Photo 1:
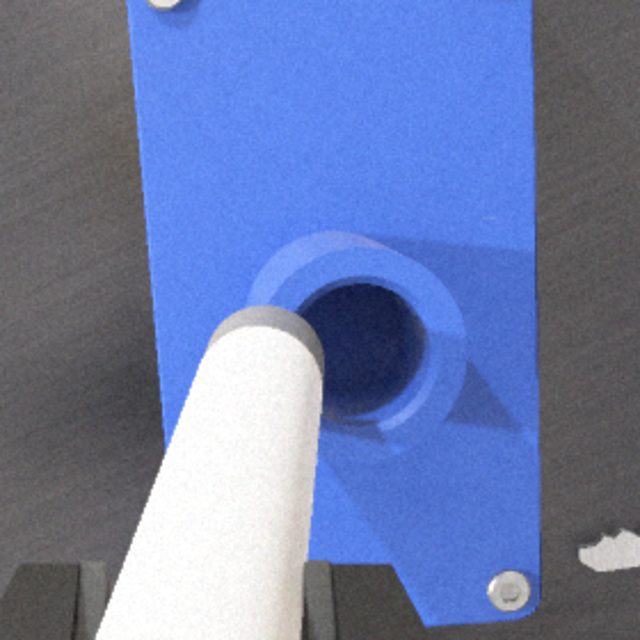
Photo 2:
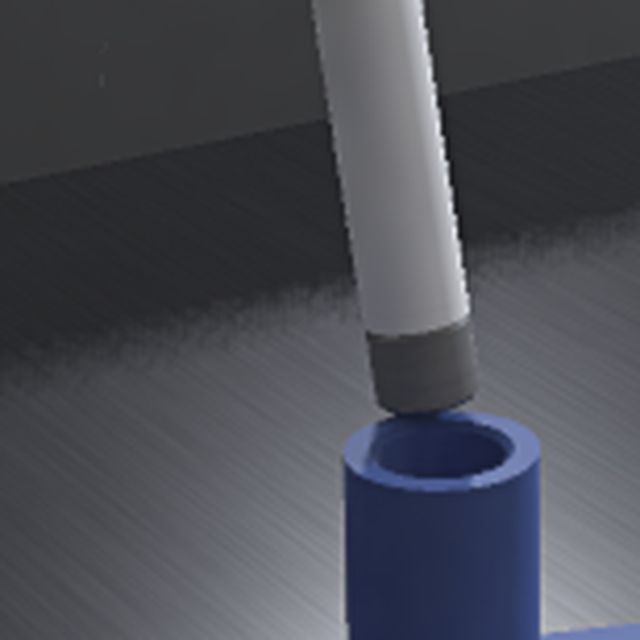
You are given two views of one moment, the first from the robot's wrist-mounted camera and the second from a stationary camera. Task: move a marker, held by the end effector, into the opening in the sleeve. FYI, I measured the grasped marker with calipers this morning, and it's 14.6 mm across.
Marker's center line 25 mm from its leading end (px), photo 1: (251, 423)
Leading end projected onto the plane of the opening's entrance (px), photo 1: (264, 360)
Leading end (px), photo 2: (429, 400)
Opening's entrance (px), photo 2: (441, 449)
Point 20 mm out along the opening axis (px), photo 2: (440, 309)
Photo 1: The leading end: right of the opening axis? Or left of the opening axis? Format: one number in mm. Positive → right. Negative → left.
-11.8
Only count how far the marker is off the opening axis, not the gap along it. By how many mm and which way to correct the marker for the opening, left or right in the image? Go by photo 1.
11.8 mm right
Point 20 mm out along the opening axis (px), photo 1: (378, 380)
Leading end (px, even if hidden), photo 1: (265, 362)
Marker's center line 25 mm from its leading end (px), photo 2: (401, 226)
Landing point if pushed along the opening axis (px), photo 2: (429, 414)
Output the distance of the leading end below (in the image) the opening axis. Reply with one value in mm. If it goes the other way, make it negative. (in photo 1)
0.4
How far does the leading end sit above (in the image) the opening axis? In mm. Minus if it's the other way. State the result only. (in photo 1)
-0.4
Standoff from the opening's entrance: 2.1 mm
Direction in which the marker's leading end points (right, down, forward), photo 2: [0.14, 0.98, 0.12]
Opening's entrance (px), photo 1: (360, 356)
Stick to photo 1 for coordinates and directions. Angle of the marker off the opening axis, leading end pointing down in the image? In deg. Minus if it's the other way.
-8
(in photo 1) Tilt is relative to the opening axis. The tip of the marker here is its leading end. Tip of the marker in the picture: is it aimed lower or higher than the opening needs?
higher
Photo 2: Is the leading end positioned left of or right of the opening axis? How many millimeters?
1.6 mm left
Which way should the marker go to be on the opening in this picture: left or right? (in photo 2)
right
